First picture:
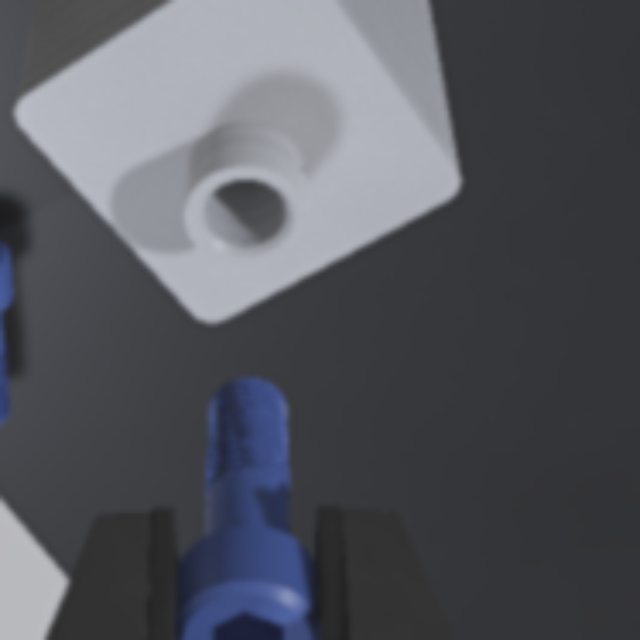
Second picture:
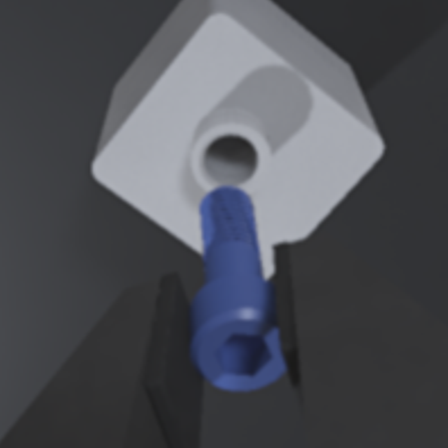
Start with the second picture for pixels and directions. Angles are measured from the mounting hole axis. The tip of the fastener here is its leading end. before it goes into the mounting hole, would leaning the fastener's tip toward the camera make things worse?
yes
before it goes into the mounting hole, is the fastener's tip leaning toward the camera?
yes
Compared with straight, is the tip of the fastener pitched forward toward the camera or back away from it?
The tip is pitched forward toward the camera.
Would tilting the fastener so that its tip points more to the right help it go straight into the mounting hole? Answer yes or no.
yes
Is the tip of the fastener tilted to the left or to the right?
The tip is tilted to the left.
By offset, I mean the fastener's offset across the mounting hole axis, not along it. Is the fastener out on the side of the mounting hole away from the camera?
No
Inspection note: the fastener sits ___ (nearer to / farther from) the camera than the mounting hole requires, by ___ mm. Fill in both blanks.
Nearer to, 3.5 mm
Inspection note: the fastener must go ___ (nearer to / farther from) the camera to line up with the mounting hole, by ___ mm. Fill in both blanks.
Farther from, 3.5 mm
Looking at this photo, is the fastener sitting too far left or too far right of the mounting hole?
It's sitting too far left.
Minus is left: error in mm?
-1.0 mm
